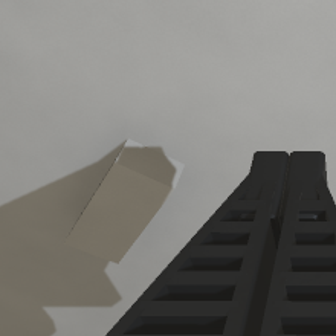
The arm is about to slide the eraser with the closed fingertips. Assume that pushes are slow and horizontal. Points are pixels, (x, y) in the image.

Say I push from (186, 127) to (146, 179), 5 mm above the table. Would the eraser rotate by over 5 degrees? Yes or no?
No
